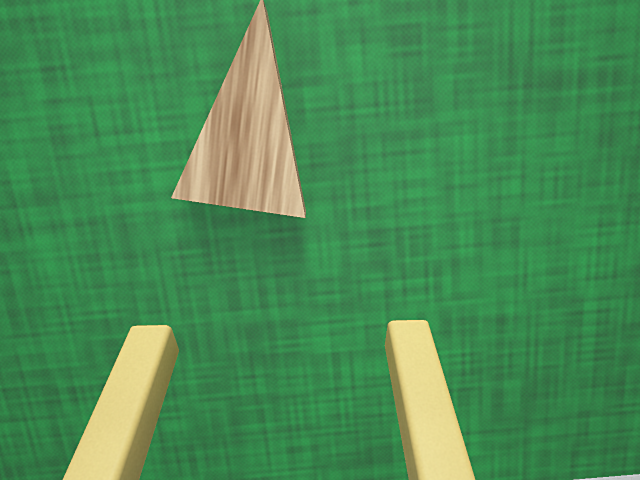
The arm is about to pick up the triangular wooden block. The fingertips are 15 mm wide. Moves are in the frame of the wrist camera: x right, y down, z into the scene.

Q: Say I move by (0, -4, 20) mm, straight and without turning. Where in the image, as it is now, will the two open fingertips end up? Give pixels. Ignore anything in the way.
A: (193, 314) and (376, 310)

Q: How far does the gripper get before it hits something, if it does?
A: All the way

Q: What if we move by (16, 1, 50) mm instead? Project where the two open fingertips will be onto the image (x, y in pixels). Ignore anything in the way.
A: (249, 313) and (402, 310)

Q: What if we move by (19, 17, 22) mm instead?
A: (243, 366) and (423, 363)

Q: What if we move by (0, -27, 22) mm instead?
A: (195, 254) and (376, 250)

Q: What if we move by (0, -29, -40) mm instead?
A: (119, 255) and (413, 249)

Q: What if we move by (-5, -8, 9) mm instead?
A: (169, 310) and (367, 306)

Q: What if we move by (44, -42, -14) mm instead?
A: (305, 211) and (537, 208)

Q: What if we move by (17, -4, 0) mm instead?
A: (227, 326) and (436, 321)
